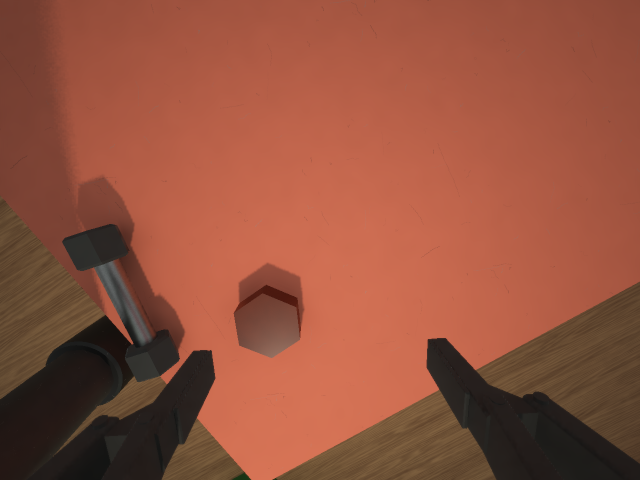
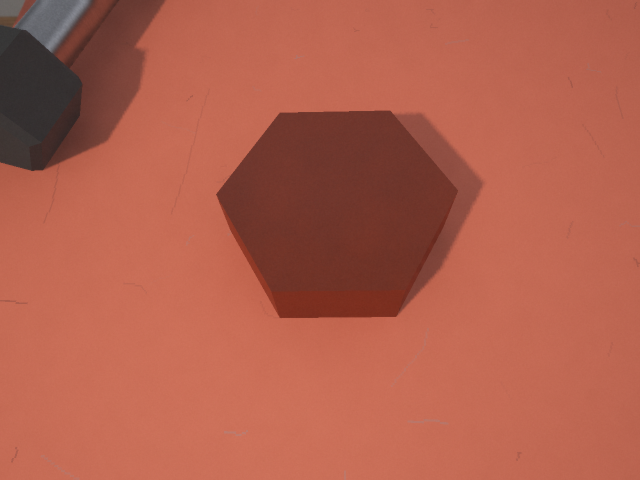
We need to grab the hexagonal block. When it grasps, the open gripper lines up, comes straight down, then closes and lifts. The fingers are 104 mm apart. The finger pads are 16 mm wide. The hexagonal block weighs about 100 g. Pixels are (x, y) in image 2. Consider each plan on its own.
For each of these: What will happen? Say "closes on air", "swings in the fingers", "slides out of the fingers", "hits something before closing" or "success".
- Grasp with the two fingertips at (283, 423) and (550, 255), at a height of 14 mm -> closes on air
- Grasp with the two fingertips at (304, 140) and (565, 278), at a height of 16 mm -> hits something before closing
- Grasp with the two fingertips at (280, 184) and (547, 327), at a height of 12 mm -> hits something before closing
